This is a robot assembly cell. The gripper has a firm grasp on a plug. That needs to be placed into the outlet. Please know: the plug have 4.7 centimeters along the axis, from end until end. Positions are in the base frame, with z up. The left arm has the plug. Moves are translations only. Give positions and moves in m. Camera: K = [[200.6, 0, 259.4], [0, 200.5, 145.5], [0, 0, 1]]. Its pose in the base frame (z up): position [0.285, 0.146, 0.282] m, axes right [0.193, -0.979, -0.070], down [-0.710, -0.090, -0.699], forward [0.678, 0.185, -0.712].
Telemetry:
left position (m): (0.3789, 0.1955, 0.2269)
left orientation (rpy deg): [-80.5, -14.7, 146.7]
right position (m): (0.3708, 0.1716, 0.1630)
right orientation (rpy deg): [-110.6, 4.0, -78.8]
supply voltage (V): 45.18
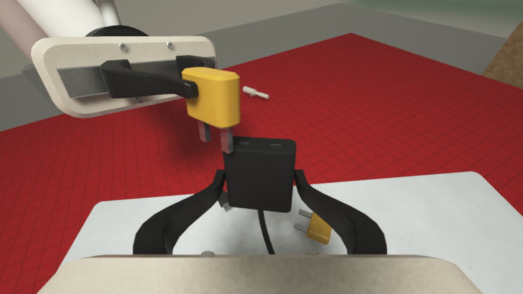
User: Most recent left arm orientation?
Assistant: [-80.5, -14.7, 146.7]
